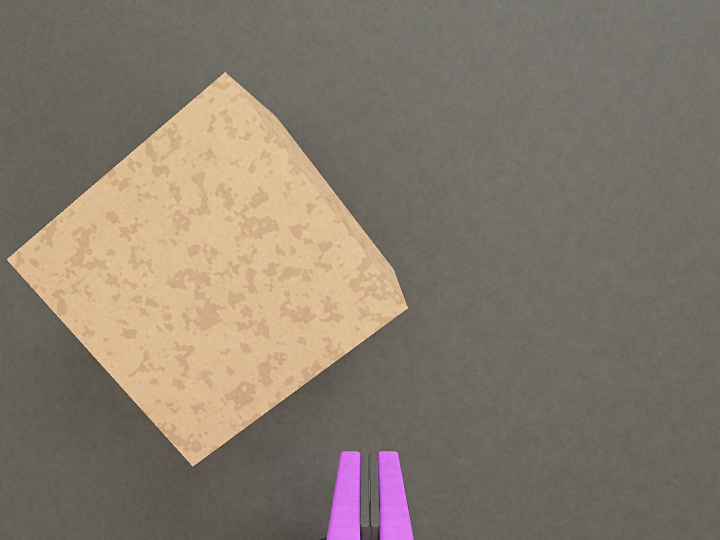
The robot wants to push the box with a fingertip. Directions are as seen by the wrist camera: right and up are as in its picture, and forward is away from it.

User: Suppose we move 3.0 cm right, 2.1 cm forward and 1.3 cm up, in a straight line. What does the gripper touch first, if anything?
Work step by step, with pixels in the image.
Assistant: Path of the gripper's tip: [369, 475] to [462, 403]
Height above the table: 3.5 cm to 1.2 cm
Nothing is in the way.
Answer: Nothing

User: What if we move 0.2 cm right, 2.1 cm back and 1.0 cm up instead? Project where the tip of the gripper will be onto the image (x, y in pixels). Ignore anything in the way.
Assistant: [378, 470]

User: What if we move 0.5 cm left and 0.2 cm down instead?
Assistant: [350, 480]
